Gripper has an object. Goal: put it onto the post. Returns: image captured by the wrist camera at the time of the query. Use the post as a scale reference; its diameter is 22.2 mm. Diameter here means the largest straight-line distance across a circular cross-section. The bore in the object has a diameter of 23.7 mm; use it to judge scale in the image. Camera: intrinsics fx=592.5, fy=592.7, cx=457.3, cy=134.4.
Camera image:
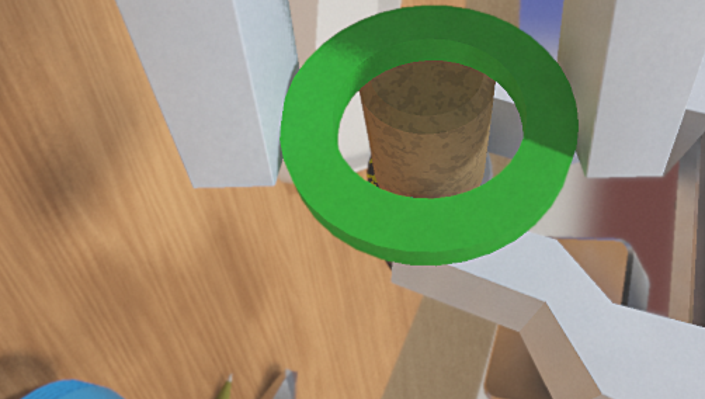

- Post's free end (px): (426, 68)
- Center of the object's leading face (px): (431, 131)
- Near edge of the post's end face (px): (428, 115)
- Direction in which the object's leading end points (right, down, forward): [0.00, 0.54, 0.84]
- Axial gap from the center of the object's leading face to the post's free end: 9.1 mm
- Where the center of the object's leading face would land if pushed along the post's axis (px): (431, 166)

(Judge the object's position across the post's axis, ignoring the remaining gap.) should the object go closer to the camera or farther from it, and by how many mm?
farther from the camera, 17.9 mm

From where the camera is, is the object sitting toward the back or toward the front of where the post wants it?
front

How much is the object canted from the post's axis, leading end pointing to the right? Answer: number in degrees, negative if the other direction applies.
1.1

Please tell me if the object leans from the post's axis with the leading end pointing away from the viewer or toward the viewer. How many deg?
Away, 0.1 degrees

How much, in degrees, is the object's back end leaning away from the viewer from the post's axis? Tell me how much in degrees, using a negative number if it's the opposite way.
-0.1

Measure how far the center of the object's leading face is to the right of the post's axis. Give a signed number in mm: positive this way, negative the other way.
0.4
